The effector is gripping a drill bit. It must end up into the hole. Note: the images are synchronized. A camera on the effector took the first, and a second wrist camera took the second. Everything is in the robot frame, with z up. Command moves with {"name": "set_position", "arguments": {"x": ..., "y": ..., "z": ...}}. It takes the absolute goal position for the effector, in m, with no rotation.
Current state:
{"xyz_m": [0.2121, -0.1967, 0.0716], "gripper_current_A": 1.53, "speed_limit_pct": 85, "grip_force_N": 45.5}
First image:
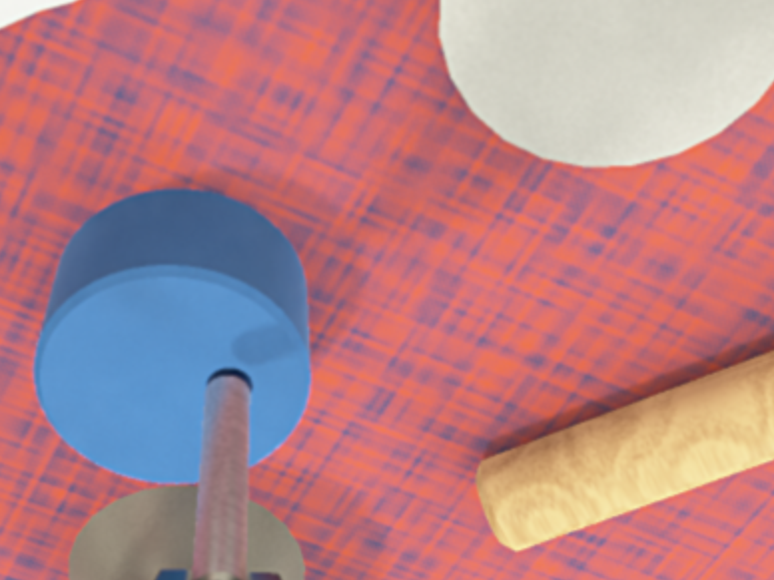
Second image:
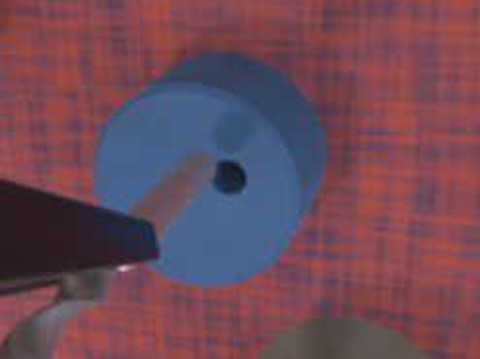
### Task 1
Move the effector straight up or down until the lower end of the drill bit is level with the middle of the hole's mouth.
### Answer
{"name": "set_position", "arguments": {"x": 0.2121, "y": -0.1967, "z": 0.0629}}
